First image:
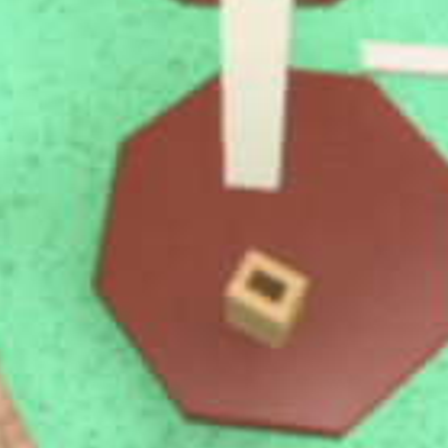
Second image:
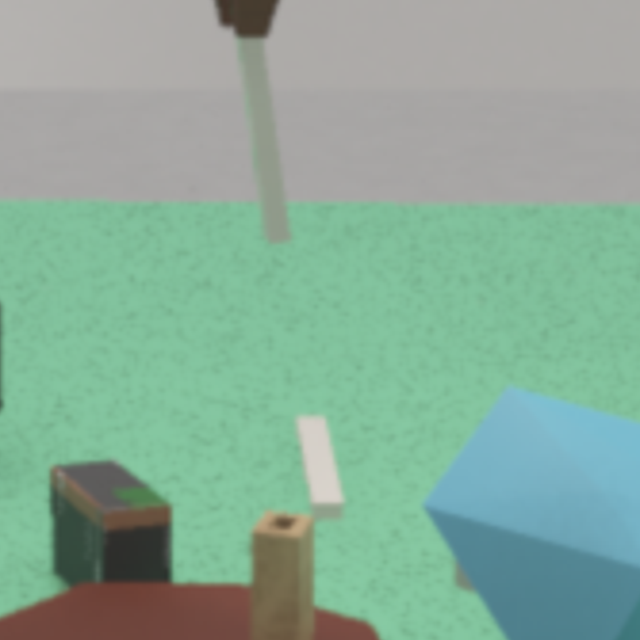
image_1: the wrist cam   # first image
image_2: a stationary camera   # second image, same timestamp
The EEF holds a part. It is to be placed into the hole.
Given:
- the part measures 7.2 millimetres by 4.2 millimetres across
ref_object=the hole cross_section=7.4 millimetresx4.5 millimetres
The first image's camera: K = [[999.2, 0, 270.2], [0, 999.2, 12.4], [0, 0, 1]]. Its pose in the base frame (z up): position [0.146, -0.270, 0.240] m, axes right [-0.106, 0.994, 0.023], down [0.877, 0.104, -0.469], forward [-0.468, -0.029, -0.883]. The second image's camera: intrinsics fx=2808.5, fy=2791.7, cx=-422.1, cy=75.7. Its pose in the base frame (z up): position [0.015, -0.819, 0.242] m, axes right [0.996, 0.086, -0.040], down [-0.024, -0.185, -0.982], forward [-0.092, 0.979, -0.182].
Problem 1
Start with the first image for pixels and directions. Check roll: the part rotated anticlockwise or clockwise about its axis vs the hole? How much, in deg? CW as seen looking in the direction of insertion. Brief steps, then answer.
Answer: Across its tip, its midline runs from [227, 170] to [278, 175]
Matched to the hole, that would run from [230, 161] to [275, 184]
So it's rolled about 24° anticlockwise
Final answer: 24 degrees anticlockwise
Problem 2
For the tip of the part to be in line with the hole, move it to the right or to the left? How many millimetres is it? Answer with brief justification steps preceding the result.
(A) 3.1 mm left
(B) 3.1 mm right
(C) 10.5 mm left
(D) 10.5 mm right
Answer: Tip at [253, 173], hole at [266, 286]
Gap along the axis ≈ 60.2 mm
Pushed straight in, it lands at [250, 274]
Its miss has a component of 16.0 px to the left
Scale that way ≈ 5.16 px/mm
Offset = 16.0 / 5.16 = 3.1 mm
Final answer: B
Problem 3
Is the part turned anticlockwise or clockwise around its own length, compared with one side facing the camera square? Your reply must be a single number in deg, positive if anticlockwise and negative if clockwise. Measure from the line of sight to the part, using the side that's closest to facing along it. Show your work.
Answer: Across its tip, its midline runs from [227, 170] to [278, 175]
Square to the camera, that would run from [227, 172] to [278, 173]
So it's rolled about 4° clockwise
Final answer: -4
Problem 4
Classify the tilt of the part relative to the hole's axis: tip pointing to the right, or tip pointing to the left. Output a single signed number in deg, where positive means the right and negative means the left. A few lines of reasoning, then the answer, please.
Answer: Tip at [253, 173]
30 mm back along its center line: [255, 55]
If it were straight, that would be at [255, 87]
The difference has a component of 0.1 px to the right
At about 8.66 px/mm, that's 0.1 / 8.66 = 0.0 mm
Its top leans asin(0.0 / 30) = 0° that way
Final answer: 0
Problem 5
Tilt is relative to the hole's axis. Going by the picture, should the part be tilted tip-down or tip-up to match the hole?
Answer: tip-up
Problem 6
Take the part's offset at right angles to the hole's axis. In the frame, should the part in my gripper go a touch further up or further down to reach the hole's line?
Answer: down
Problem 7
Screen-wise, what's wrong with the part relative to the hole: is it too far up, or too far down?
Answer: It's too far up on the screen.
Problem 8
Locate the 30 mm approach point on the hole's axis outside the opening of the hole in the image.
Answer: [270, 245]
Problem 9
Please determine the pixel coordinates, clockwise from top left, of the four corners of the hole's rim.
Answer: [255, 266], [289, 285], [278, 305], [244, 286]
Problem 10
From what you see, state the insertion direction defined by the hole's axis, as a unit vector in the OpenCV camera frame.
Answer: [-0.02, 0.47, 0.88]
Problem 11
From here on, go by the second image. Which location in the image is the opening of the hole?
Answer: [282, 522]
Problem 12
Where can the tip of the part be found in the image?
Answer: [277, 237]
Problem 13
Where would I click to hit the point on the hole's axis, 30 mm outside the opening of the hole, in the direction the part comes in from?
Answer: [283, 380]
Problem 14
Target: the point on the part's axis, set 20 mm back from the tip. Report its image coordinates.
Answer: [263, 140]
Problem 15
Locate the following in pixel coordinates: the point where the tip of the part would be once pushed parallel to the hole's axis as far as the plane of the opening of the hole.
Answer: [275, 528]
